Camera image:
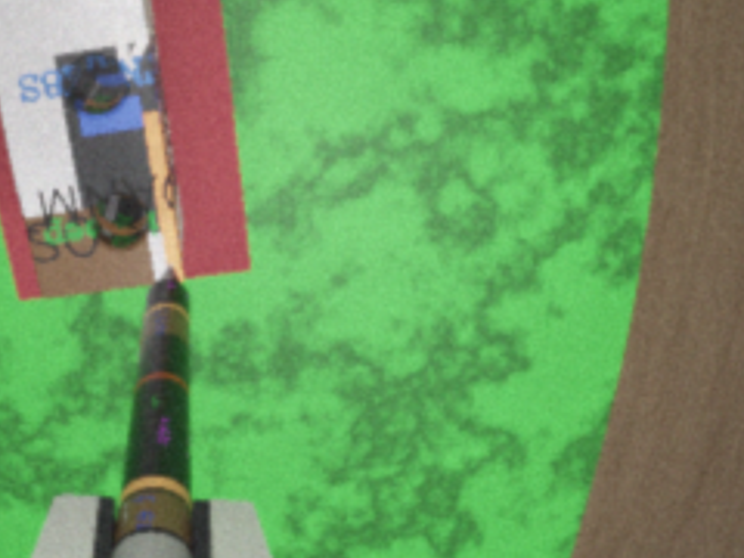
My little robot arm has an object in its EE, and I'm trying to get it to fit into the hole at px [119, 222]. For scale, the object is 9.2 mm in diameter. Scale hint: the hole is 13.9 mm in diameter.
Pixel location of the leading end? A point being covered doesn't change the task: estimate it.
[170, 264]

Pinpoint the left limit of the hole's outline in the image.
[90, 219]

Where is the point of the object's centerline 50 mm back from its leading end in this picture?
[164, 360]

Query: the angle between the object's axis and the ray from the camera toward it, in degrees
19°

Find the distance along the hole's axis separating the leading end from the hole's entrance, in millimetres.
11.2 mm

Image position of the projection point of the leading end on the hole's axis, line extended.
[115, 239]

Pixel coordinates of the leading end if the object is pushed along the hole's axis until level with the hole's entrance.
[170, 246]

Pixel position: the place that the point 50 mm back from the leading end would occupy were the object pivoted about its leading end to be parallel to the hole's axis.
[168, 378]

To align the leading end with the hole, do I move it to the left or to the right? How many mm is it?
left, 13.1 mm

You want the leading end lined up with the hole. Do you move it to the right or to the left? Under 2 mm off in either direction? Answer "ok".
left

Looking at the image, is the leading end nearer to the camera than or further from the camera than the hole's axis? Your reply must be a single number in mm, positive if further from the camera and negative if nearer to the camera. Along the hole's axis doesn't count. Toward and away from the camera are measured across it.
4.8

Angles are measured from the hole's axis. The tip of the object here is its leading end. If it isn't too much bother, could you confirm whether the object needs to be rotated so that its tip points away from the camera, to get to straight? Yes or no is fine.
No

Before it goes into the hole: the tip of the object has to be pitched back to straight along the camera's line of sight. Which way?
Toward the lens

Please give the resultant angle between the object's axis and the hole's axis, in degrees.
4°
